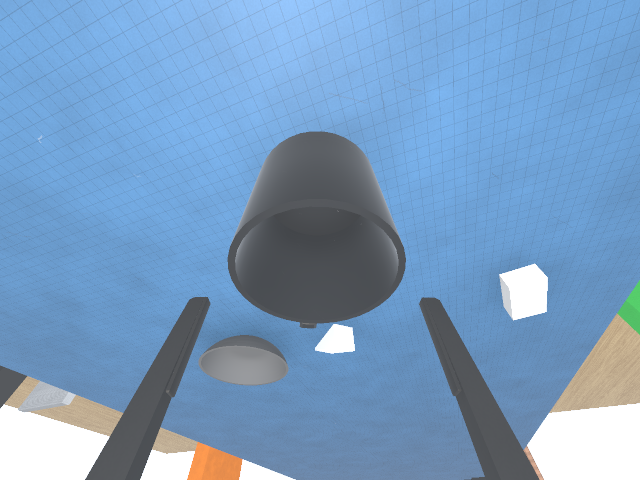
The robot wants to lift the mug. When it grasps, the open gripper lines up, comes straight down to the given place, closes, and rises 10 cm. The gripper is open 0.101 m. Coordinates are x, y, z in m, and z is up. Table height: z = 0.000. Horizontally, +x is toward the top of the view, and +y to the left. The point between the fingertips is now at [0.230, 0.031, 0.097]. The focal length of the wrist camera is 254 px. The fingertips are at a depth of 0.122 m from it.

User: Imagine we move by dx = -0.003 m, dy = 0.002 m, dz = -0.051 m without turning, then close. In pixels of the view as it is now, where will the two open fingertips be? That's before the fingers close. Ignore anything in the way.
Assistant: [234, 237] and [391, 238]

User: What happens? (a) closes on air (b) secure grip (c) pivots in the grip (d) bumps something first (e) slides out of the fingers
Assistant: b

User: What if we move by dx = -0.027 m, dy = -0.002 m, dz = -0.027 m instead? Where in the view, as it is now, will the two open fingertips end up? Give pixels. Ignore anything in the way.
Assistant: [238, 290] and [399, 291]

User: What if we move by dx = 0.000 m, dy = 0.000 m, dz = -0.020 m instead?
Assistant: [221, 269] and [408, 270]

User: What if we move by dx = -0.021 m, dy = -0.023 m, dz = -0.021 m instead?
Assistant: [269, 291] and [438, 292]

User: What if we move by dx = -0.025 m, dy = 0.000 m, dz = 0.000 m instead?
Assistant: [222, 328] and [408, 328]
